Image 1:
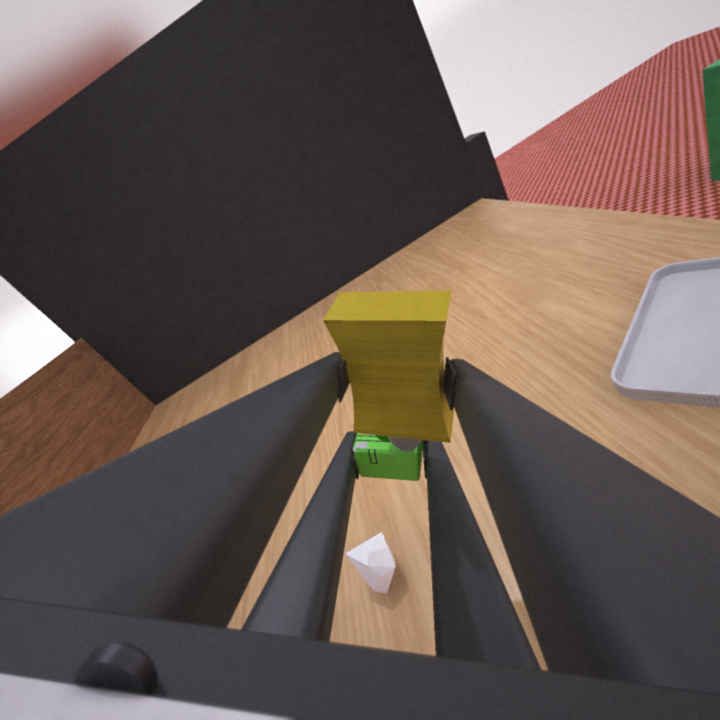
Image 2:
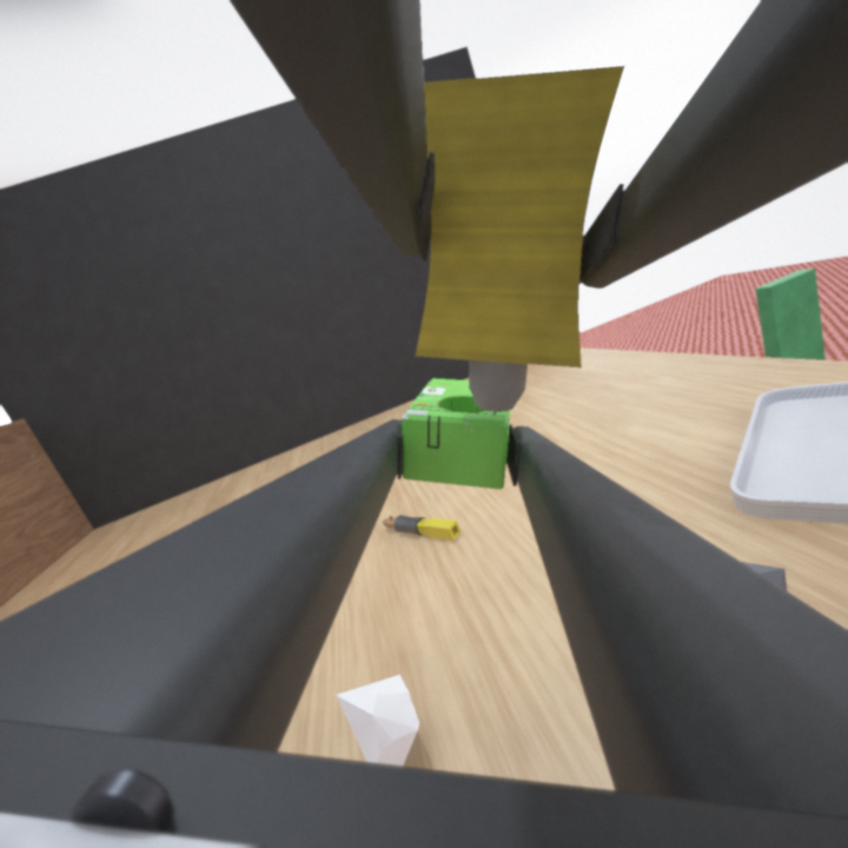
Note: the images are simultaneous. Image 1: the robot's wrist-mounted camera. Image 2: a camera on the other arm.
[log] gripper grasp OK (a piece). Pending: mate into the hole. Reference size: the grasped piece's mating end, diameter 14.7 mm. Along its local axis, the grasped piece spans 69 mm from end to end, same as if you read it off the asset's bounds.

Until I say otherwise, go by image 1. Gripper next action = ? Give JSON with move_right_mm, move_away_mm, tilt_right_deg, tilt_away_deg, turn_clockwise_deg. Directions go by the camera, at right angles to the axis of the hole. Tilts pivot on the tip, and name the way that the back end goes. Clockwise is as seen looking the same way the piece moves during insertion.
{"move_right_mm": -5.9, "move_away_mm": 13.0, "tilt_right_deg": 0, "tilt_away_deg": 2, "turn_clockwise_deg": 0}
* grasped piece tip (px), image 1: (407, 442)
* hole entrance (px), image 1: (391, 427)
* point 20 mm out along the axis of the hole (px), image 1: (386, 396)
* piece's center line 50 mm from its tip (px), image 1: (394, 352)
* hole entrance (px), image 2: (466, 403)
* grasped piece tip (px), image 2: (495, 405)
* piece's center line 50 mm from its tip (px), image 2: (510, 194)
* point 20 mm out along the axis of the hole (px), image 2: (469, 335)
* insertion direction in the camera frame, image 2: [-0.01, 0.94, 0.34]
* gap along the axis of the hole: 3 mm
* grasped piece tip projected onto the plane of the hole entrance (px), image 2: (494, 417)
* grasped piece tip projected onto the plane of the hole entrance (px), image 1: (407, 447)
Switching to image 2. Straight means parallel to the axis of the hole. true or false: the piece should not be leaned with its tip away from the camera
true
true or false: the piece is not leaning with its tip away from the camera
false
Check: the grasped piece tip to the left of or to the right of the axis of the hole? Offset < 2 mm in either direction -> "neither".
right
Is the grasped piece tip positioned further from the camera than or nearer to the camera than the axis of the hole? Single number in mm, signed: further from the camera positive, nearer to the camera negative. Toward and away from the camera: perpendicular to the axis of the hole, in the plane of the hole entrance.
-12
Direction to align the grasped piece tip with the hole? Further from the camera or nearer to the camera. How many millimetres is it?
further, 12 mm
